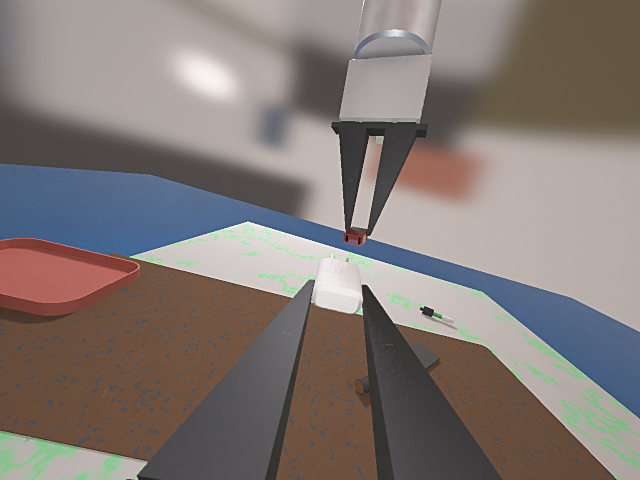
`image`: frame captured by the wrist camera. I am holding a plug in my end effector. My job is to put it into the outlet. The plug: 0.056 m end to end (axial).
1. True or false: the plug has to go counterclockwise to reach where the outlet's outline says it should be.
True.
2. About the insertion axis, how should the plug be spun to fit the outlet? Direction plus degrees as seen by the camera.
CCW 8°
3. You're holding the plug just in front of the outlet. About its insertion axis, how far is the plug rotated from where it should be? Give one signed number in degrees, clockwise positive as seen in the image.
+8°
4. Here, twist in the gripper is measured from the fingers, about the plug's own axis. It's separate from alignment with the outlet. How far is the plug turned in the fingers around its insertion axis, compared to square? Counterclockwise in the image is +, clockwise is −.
-8°
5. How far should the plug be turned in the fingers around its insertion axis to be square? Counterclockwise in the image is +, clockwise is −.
8°
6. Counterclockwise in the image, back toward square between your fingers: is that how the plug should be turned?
Yes
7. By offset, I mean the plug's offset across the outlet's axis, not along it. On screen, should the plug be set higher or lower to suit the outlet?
higher
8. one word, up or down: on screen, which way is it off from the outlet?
down
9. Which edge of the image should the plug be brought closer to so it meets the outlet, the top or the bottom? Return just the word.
top
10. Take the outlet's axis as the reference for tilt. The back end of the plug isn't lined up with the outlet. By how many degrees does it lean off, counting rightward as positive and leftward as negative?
+16°
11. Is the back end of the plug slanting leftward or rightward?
It slants rightward.
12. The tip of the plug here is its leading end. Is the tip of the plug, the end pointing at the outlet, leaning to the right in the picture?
No
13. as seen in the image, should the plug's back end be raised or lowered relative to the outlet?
it should be raised.
